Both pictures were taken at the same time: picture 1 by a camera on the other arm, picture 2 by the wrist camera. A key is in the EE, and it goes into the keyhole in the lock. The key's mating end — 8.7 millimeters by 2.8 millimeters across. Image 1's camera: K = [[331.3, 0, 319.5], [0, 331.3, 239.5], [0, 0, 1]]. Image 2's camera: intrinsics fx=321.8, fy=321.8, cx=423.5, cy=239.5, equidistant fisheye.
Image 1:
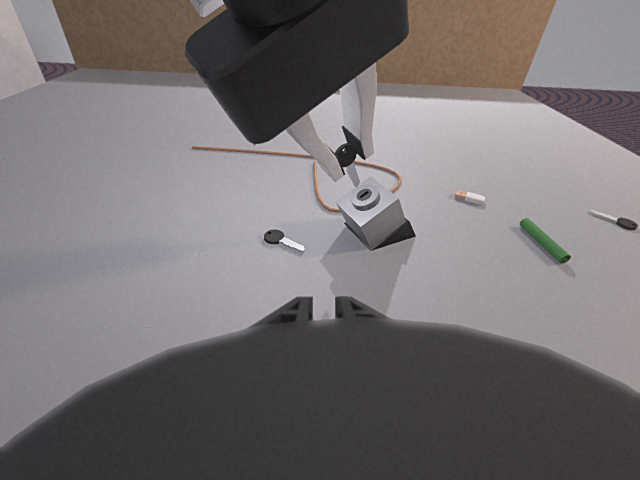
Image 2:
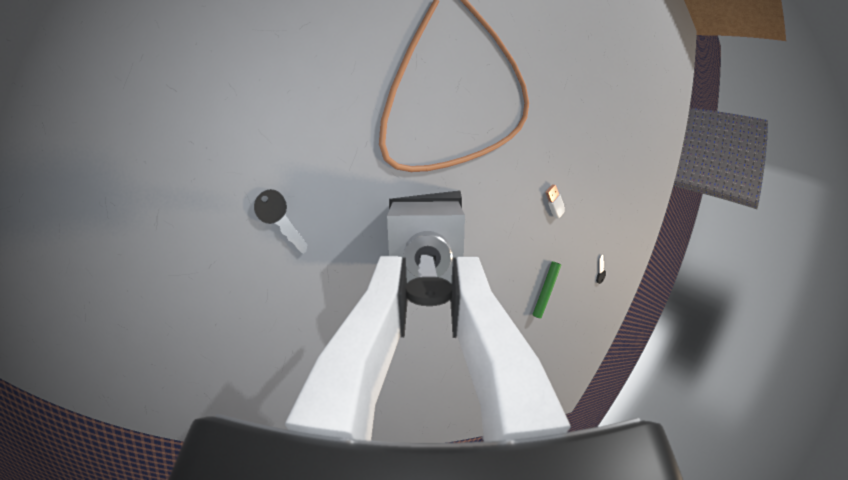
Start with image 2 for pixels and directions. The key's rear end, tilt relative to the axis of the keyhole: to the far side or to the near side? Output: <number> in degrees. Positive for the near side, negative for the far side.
0

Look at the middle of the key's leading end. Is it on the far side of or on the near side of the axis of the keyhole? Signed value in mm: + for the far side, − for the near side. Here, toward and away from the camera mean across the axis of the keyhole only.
-5

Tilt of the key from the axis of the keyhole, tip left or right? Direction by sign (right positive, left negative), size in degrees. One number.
-3

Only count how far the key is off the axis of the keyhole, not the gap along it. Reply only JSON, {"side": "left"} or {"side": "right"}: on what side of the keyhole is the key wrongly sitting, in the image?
{"side": "left"}

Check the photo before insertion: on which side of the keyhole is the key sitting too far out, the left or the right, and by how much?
The left, 2 mm

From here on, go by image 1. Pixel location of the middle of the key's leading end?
(356, 186)

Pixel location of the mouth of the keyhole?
(364, 194)

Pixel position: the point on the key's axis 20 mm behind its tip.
(350, 169)

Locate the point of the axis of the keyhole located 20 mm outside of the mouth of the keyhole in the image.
(357, 179)

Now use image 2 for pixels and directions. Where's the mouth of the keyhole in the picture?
(427, 258)

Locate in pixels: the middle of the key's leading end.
(423, 257)

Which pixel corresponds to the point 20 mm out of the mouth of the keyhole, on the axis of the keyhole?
(428, 273)

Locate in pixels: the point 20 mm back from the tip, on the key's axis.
(426, 274)

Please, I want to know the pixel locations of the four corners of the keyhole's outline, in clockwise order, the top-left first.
(419, 255), (436, 255), (436, 260), (419, 260)

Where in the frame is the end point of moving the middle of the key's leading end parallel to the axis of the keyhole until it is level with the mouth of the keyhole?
(423, 250)

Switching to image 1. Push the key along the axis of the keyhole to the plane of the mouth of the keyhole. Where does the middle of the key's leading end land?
(359, 193)
